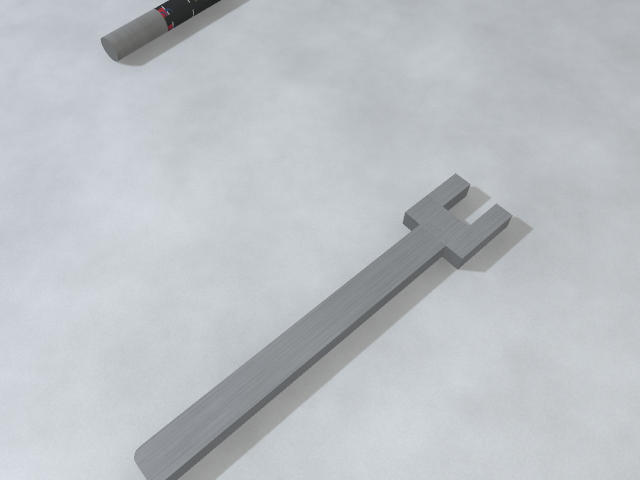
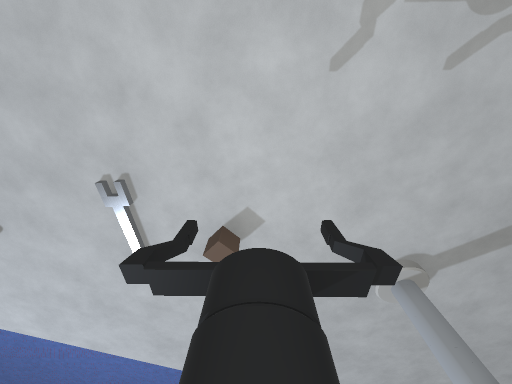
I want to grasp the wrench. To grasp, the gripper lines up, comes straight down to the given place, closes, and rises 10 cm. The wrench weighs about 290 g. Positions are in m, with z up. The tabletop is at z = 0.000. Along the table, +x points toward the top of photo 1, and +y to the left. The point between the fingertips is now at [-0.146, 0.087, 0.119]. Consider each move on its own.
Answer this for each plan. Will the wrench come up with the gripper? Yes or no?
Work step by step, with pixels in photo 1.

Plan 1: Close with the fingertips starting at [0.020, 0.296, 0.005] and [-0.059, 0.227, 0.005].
Open fingertips: [338, 191] and [497, 330]
Their height above the table: 0.005 m
Way in: clear.
The fingers overlap it by 0.005 m from their tips.
Width at the pads: 0.016 m
Once gripped, the pads press on it head-on.
Weight: about 290 g
Center of mass: [353, 303], 0.039 m horizontally from the middle of where it's gripped
The pads can hold that.
Answer: Yes

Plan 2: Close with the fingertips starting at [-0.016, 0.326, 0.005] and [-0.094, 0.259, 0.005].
Open fingertips: [276, 249] and [436, 413]
Their height above the table: 0.005 m
Way in: clear.
The fingers overlap it by 0.005 m from their tips.
Width at the pads: 0.016 m
Once gripped, the pads press on it head-on.
Weight: about 290 g
Center of mass: [353, 303], 0.009 m horizontally from the middle of where it's gripped
The pads can hold that.
Answer: Yes

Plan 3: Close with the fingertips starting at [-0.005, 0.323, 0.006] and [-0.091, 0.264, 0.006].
Open fingertips: [283, 230] and [422, 404]
Their height above the table: 0.006 m
Way in: clear.
The fingers overlap it by 0.004 m from their tips.
Width at the pads: 0.017 m
Once gripped, the pads press on it about 5° from head-on.
Weight: about 290 g
Center of mass: [353, 303], 0.005 m horizontally from the middle of where it's gripped
The pads can hold that.
Answer: Yes
